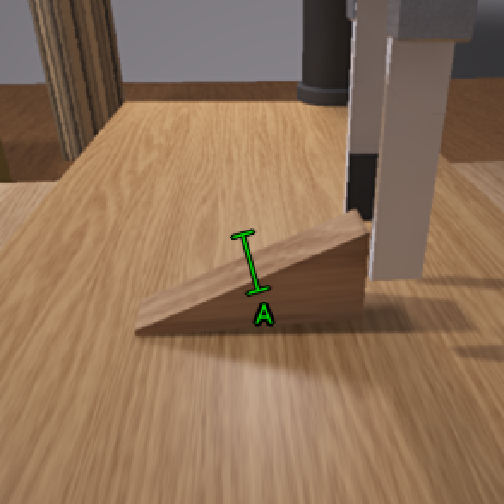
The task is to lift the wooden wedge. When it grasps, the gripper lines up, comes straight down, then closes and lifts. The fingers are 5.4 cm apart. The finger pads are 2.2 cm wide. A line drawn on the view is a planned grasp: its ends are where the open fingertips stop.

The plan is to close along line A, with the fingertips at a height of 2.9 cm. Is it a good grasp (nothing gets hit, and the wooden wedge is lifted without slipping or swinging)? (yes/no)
no
